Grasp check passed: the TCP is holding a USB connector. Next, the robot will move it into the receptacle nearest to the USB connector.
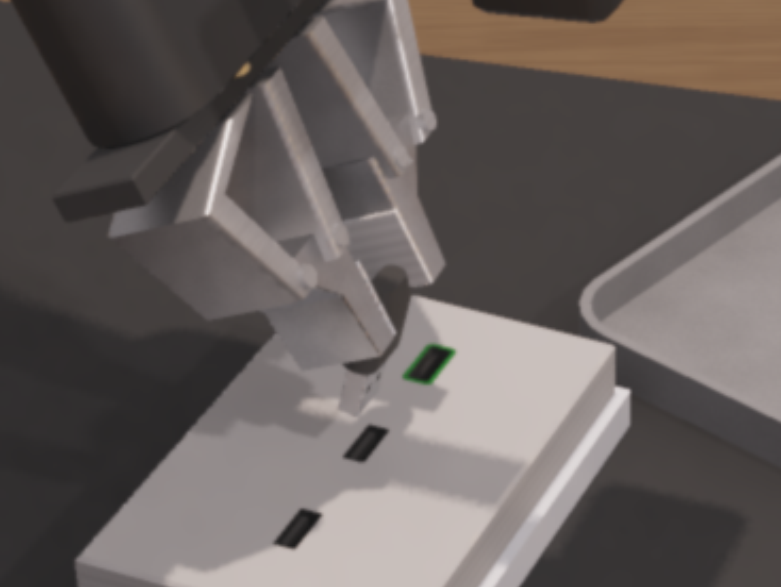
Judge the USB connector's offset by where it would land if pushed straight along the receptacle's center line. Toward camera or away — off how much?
4.0 mm away from the camera.

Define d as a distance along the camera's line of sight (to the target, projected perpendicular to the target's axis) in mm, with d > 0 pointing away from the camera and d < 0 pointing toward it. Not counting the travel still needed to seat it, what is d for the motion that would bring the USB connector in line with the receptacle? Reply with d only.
-4.0

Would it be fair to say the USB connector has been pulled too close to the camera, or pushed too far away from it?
pushed

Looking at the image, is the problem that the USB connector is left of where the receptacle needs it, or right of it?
It's left of it.

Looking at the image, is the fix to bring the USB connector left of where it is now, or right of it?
The fix is to bring it right.

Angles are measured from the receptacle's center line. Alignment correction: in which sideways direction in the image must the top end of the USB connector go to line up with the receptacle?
Left
